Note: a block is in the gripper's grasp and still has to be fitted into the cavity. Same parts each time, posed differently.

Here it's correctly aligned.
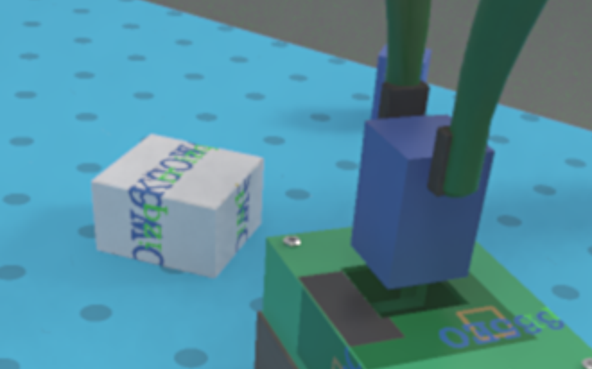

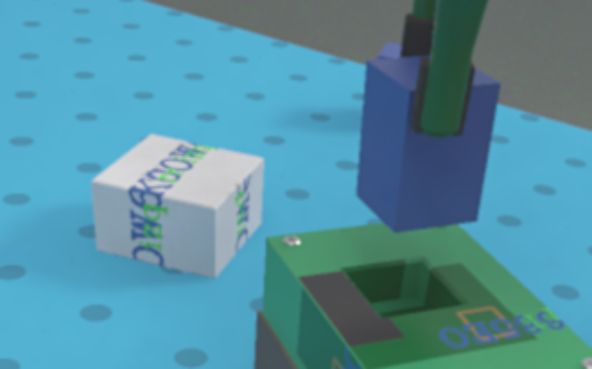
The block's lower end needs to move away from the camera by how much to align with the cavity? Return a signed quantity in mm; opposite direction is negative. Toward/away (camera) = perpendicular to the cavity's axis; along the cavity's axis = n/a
-3

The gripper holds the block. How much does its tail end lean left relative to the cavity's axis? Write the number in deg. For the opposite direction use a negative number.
+2.3

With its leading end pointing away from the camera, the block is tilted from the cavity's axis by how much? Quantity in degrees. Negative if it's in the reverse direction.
-1.4
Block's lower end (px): (415, 208)

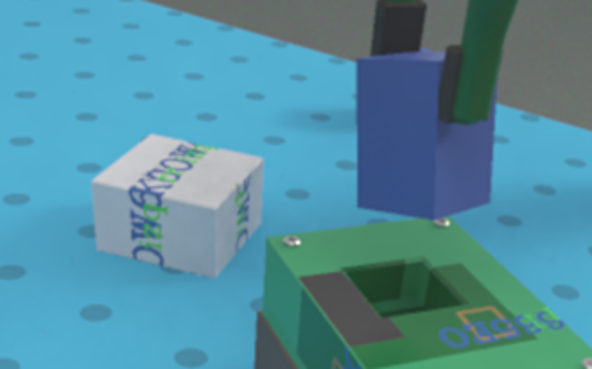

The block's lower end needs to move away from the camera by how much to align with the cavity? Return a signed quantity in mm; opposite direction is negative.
+5

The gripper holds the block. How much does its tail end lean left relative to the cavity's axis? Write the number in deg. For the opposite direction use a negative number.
+8.4

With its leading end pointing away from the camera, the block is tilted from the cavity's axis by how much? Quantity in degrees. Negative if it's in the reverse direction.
-12.6
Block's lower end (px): (423, 205)

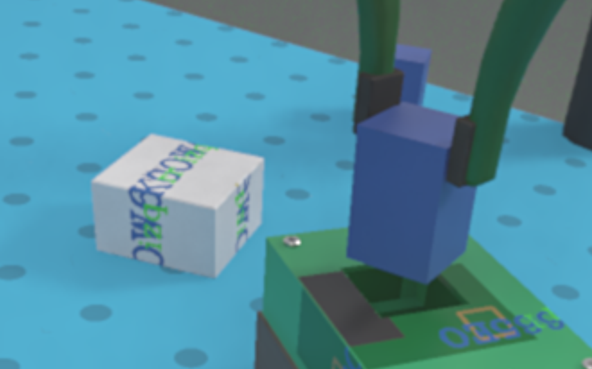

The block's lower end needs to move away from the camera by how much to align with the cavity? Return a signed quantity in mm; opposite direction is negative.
+2

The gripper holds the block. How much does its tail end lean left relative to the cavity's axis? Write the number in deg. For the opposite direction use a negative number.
+1.7

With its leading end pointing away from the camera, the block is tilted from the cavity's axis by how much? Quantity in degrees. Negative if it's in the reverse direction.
-2.5
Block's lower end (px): (406, 254)

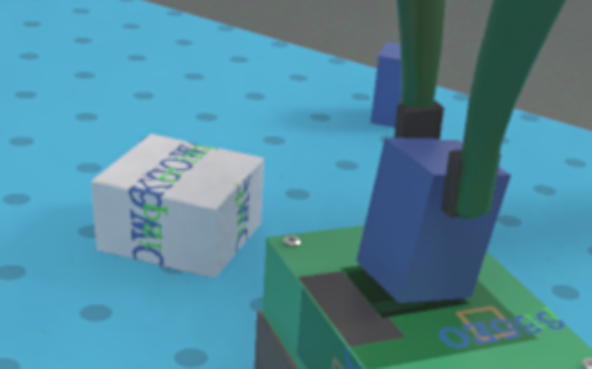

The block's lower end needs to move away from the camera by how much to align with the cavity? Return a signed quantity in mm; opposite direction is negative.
-1

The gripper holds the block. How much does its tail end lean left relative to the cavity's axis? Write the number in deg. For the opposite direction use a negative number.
-5.2

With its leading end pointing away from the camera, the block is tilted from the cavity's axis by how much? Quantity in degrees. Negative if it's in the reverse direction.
-5.3
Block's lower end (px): (413, 279)

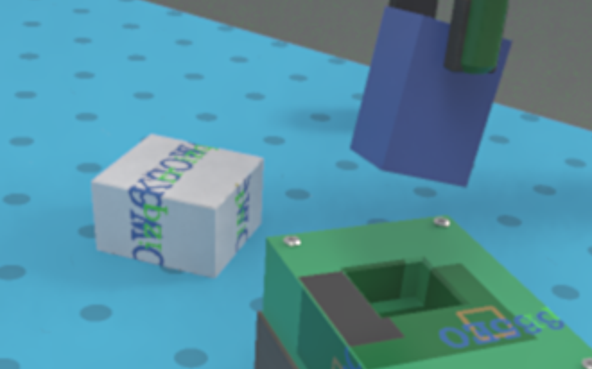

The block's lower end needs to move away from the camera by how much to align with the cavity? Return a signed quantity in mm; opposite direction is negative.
-4

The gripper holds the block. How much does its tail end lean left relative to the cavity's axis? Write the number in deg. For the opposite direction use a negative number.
-7.0

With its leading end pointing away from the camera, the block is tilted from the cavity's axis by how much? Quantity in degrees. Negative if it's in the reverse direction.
-14.9
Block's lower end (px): (406, 167)

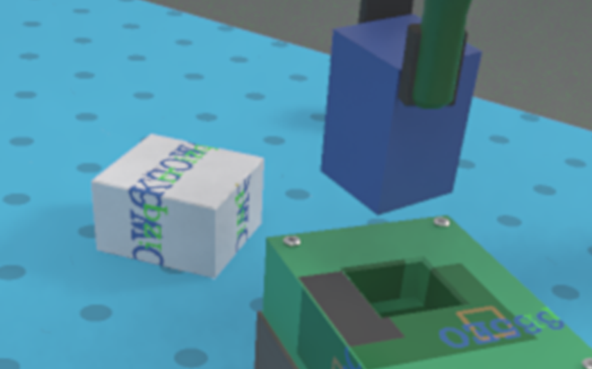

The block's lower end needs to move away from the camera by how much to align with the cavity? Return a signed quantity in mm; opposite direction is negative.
+5

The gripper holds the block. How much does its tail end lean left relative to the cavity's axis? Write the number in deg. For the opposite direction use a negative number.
-0.5

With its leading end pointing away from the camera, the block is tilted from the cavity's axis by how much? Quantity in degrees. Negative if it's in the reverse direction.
+4.2
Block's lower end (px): (386, 182)

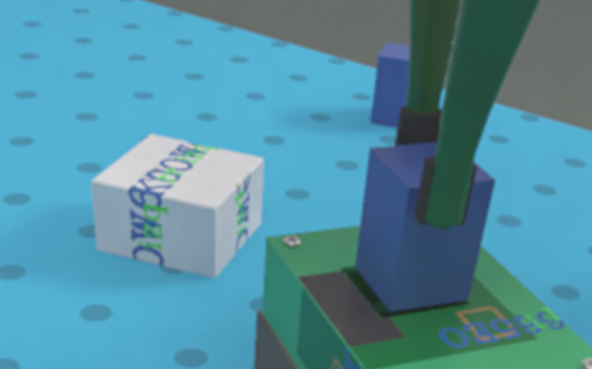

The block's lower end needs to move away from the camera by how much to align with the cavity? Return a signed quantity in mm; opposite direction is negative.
-2

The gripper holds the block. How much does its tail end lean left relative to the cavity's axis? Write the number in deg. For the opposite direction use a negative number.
0.0

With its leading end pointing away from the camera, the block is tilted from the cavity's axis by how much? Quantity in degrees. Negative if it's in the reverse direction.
+0.4
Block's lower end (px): (410, 282)
